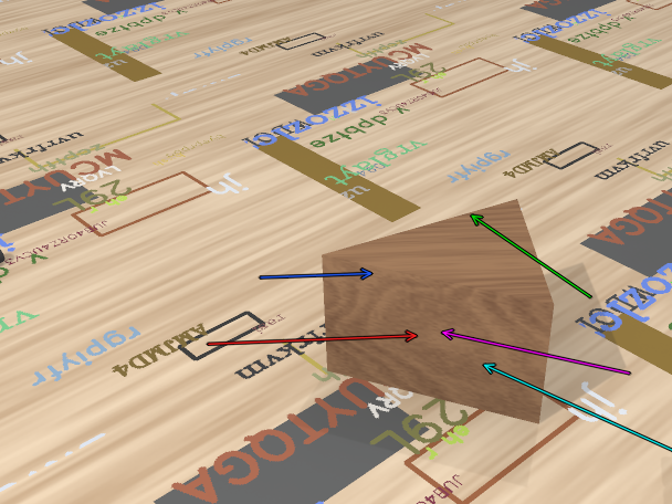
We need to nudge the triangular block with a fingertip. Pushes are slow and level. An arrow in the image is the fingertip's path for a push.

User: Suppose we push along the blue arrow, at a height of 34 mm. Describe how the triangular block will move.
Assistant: It slides along with almost no turn.
